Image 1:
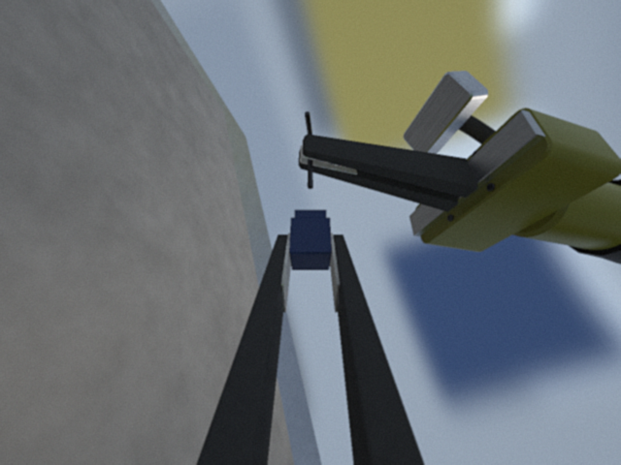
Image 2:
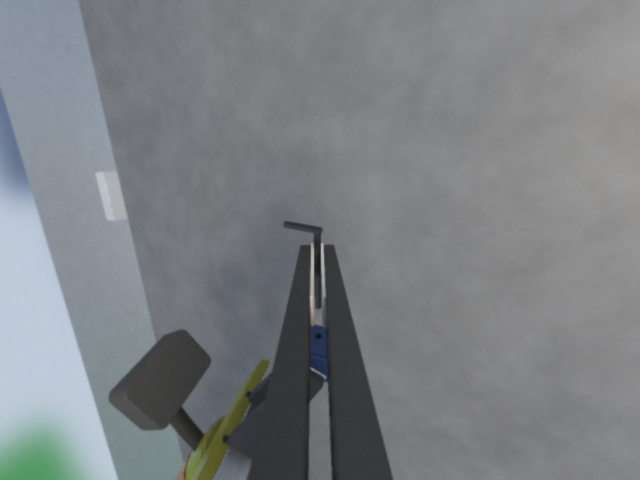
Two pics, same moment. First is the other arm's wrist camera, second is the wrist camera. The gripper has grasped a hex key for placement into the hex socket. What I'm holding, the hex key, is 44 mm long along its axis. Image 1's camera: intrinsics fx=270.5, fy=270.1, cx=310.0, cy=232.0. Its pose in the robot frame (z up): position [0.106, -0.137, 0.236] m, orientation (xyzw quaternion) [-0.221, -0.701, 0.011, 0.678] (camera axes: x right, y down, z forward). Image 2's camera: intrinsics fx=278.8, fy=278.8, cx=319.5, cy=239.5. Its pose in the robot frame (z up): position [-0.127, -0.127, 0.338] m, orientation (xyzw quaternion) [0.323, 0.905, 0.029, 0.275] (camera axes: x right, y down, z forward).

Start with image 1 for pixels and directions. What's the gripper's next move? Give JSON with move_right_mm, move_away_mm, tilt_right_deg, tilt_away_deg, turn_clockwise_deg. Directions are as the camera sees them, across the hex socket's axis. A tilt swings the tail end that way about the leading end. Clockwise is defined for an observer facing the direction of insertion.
{"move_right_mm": 0.1, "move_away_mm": 0.0, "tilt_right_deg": 0, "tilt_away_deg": 0, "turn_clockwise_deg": -7}
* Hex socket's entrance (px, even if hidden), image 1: (310, 218)
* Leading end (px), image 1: (310, 187)
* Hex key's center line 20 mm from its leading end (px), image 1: (310, 160)
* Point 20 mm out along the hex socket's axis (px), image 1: (310, 187)
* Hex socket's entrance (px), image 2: (318, 336)
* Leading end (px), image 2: (318, 307)
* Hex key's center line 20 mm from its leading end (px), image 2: (317, 274)
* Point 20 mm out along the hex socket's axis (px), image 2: (318, 307)
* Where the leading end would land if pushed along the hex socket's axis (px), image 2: (318, 335)
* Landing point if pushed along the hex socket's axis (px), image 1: (310, 218)
